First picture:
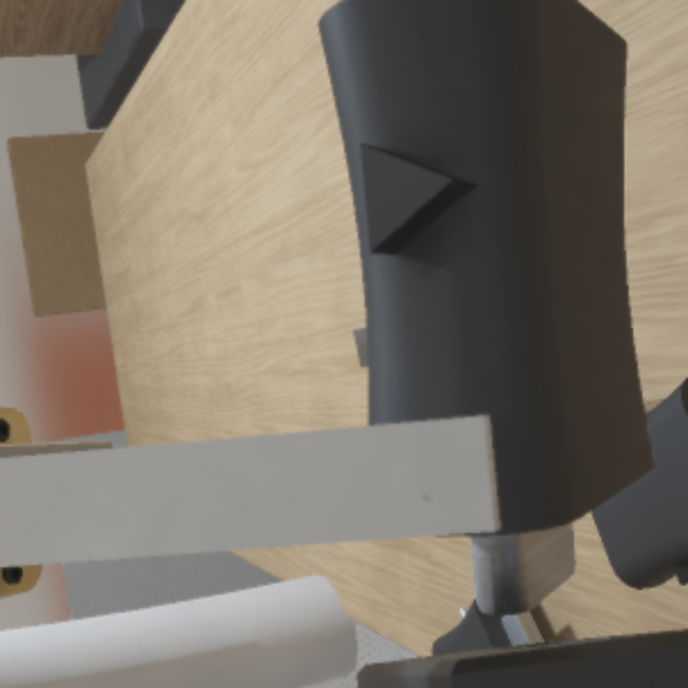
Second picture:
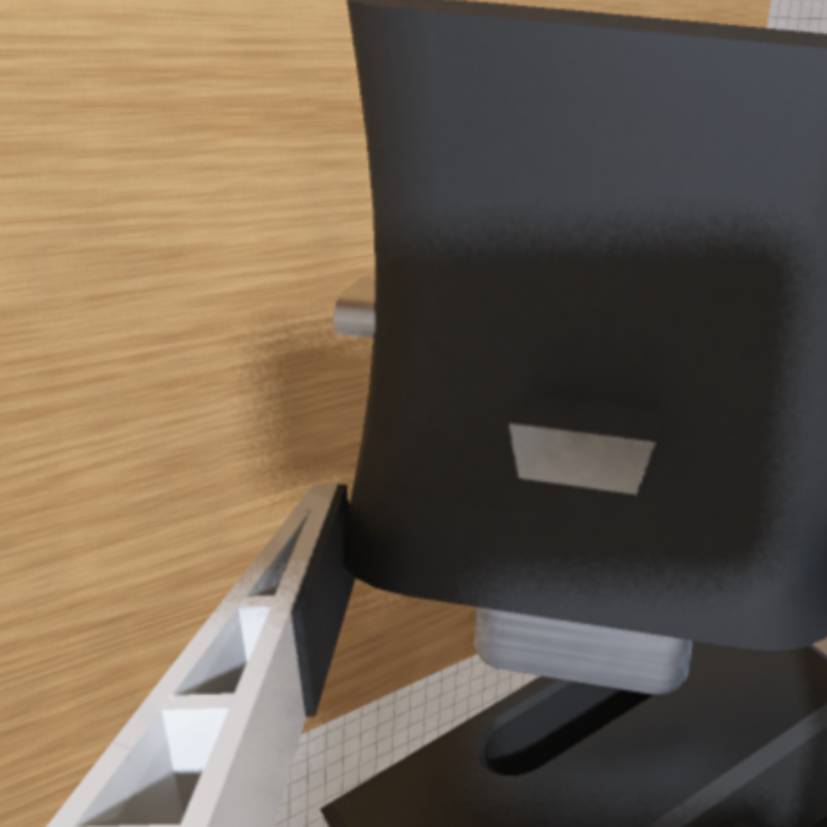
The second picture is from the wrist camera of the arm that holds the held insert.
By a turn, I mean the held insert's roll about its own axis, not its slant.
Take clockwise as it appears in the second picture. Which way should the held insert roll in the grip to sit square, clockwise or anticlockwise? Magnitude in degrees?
anticlockwise, 10 degrees
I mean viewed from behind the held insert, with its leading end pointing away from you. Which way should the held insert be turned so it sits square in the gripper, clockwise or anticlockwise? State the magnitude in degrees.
anticlockwise, 10 degrees
